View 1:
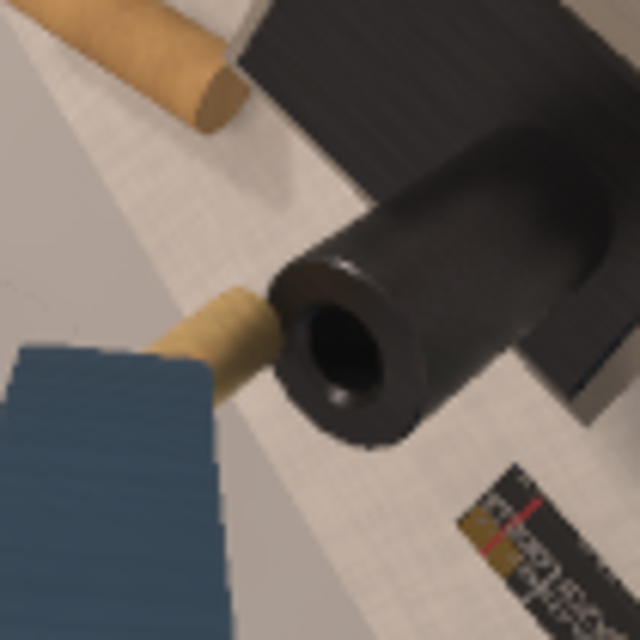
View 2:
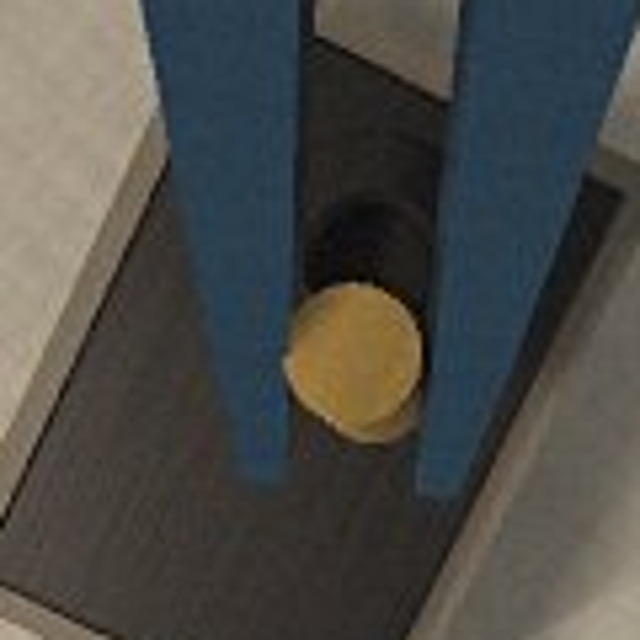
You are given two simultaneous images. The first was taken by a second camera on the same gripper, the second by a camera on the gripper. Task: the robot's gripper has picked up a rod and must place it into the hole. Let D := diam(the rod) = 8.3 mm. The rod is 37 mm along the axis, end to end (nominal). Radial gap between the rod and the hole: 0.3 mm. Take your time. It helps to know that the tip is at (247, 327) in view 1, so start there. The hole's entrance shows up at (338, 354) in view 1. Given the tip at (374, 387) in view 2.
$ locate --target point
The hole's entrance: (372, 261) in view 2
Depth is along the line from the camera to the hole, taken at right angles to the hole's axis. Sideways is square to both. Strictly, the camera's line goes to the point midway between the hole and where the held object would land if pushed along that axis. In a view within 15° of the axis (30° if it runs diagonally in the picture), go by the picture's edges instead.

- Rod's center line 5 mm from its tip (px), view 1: (218, 350)
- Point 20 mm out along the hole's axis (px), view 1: (205, 455)
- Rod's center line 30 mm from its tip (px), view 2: (357, 361)
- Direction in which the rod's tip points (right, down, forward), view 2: [0.01, -0.12, 0.99]
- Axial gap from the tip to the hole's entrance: 2.4 mm
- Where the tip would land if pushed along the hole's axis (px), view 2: (374, 386)
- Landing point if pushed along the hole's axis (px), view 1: (262, 317)
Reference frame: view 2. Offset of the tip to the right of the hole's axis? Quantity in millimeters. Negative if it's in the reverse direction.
0.1
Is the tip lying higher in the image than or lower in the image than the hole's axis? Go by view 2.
Lower
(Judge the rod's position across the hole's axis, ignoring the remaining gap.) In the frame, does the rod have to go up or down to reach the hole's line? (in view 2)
It has to go up in the frame.
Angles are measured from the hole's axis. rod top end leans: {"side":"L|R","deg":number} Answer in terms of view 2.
{"side":"L","deg":2}
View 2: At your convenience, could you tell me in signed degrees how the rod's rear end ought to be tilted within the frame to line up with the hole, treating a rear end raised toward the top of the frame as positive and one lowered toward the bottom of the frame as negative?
-4°
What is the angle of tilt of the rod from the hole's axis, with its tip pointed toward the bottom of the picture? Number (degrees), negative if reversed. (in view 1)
-2
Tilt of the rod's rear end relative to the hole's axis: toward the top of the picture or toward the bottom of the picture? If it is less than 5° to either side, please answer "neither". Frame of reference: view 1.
neither
